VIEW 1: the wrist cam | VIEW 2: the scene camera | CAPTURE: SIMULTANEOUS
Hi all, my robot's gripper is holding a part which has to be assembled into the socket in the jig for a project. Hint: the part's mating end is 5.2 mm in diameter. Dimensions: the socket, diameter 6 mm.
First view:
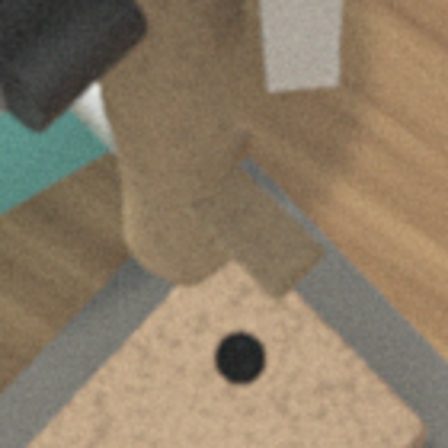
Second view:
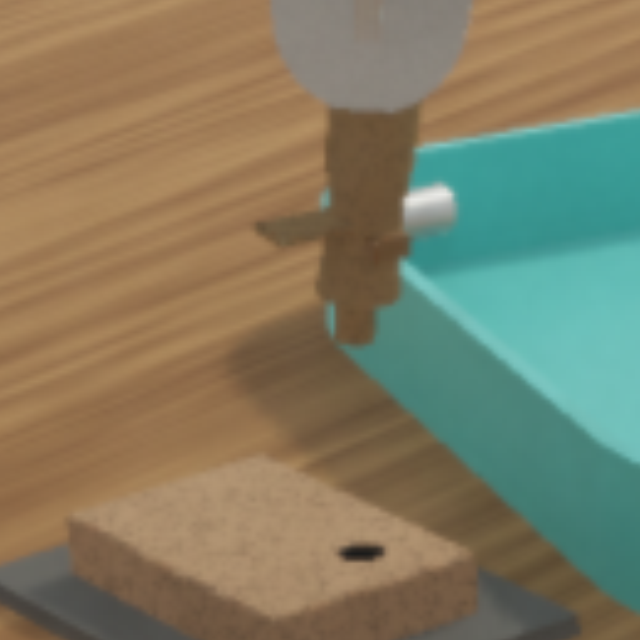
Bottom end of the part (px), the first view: (186, 262)
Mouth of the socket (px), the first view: (240, 358)
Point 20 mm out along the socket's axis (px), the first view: (226, 289)
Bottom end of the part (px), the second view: (354, 338)
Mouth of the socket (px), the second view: (361, 552)
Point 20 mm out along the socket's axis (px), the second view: (354, 401)
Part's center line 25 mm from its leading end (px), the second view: (371, 142)
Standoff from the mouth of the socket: 27.0 mm
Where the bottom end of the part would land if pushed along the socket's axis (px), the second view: (364, 542)
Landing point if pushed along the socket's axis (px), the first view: (212, 360)

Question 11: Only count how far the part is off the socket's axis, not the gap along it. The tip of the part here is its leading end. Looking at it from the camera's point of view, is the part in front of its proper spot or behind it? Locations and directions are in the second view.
behind

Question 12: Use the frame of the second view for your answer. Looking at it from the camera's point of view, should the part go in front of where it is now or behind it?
front

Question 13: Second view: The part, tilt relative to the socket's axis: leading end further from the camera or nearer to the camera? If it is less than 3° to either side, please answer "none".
Further

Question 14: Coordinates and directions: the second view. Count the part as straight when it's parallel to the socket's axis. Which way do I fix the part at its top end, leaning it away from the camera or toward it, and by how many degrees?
Away from the camera, 5°

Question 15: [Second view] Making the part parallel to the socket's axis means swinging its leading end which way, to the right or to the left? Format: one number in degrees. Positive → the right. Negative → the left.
7
